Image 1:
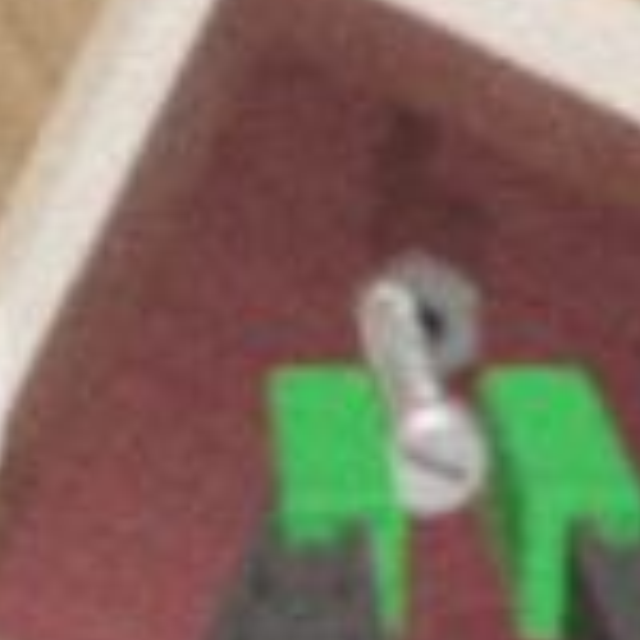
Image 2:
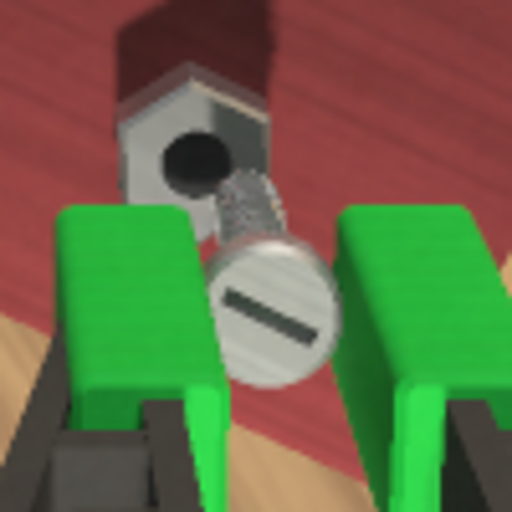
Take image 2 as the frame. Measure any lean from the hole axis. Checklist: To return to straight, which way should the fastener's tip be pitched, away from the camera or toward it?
The tip should be pitched 5.5° toward the camera.
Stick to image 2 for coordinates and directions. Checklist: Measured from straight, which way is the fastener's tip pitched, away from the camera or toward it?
The tip is pitched 5.5° away from the camera.
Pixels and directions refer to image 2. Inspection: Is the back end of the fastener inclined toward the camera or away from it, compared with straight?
The back end is inclined 5.5° toward the camera.
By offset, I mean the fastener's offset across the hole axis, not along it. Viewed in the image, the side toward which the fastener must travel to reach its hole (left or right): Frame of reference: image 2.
Left
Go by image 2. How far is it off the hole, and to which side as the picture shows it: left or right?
2.3 mm to the right
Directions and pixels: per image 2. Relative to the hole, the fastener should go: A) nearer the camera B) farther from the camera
A
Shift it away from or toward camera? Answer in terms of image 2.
Toward
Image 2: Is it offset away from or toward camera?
Away
